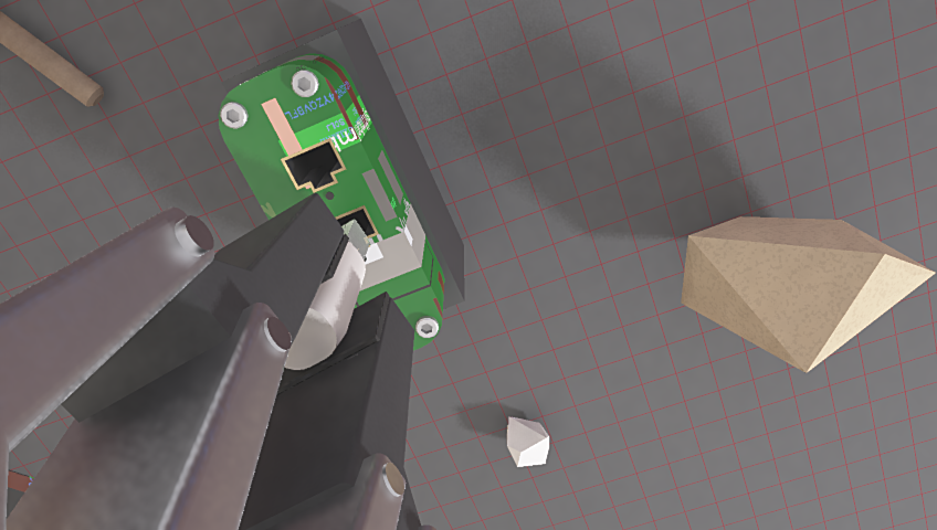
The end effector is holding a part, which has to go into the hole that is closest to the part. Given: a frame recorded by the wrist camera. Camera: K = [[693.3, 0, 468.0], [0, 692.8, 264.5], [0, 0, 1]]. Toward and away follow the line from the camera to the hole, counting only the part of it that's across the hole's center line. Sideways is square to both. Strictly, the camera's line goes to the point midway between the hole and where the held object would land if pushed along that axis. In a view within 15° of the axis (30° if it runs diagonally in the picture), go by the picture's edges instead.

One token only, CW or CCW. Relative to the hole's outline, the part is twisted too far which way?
CCW
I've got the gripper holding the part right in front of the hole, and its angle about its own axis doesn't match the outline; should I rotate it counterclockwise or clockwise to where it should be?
Rotate it 8° clockwise.
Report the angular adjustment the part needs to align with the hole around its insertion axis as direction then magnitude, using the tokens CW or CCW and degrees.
CW 8
